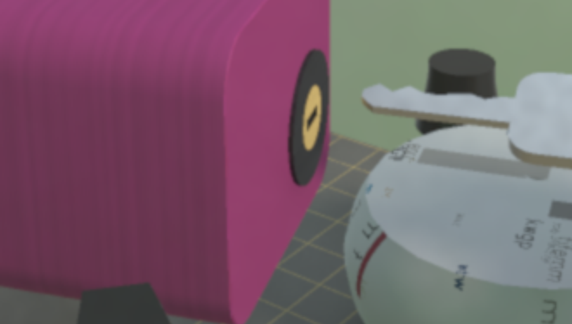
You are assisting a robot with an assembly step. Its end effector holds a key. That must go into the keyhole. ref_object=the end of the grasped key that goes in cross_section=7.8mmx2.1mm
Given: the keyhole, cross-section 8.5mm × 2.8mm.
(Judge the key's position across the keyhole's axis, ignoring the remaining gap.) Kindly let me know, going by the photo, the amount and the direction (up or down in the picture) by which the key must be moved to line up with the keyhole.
Down, 5.8 mm

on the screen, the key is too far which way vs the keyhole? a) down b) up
b
